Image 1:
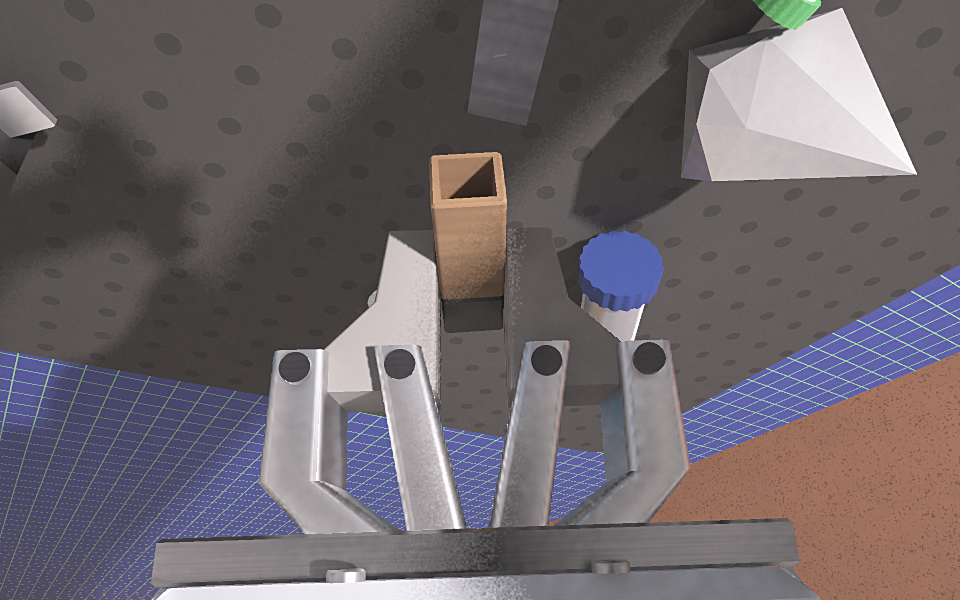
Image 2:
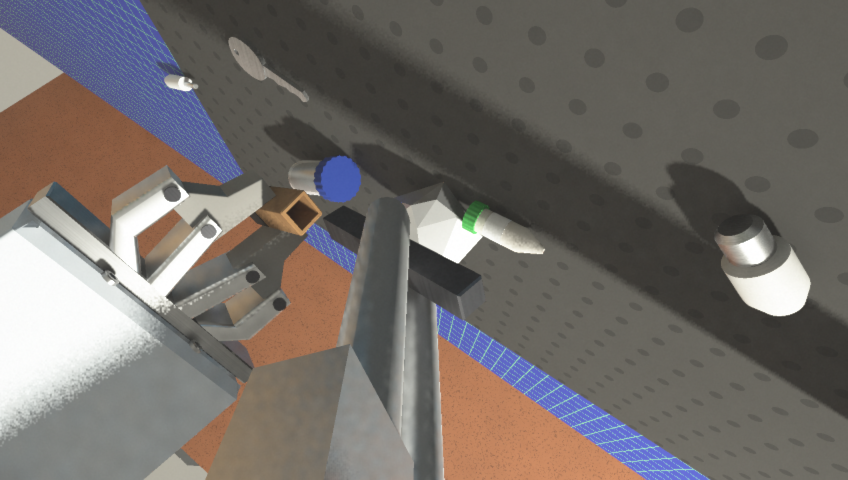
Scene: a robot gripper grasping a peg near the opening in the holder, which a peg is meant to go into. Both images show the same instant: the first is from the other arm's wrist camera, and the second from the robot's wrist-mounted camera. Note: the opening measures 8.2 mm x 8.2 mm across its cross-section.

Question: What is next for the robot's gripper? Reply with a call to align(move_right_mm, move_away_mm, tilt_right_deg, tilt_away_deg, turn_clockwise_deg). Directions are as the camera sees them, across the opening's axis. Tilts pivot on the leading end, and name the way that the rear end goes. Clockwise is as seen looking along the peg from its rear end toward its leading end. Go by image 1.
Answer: align(-4.9, -3.3, -8, 8, -13)
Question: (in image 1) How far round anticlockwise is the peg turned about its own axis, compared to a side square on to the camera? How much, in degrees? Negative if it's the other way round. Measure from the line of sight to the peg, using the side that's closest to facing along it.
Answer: 0
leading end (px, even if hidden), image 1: (500, 100)
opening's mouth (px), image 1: (466, 177)
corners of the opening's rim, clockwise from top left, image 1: (437, 159), (492, 156), (497, 196), (439, 199)
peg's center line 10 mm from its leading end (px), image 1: (513, 39)
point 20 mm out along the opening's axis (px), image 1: (461, 55)
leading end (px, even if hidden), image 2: (336, 221)
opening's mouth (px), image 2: (302, 213)
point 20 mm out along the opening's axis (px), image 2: (337, 219)
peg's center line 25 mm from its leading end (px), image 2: (384, 248)
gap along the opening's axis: 0.011 m
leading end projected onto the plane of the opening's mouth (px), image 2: (318, 217)
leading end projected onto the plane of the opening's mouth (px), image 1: (499, 161)
